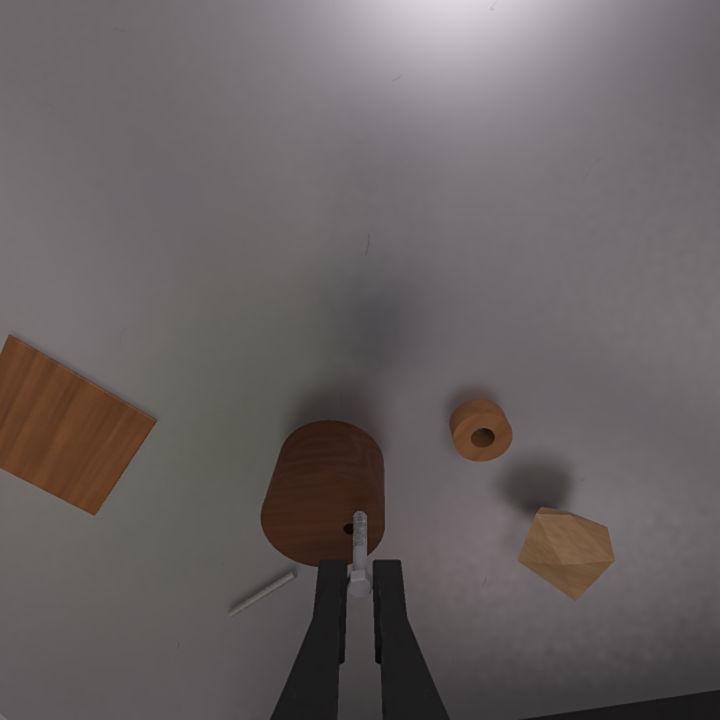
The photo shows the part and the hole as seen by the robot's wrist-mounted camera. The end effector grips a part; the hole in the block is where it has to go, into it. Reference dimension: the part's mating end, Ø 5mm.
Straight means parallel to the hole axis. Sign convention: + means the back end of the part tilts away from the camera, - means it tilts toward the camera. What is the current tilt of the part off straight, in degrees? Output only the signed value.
-4

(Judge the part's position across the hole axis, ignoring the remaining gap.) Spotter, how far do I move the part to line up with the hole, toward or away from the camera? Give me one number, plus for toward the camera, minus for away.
-10.1 mm

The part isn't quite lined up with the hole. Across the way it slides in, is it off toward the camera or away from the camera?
toward

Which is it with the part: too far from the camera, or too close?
Too close to the camera, 10.1 mm.

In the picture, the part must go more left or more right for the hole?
More left

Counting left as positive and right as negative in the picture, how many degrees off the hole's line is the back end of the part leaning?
-2°
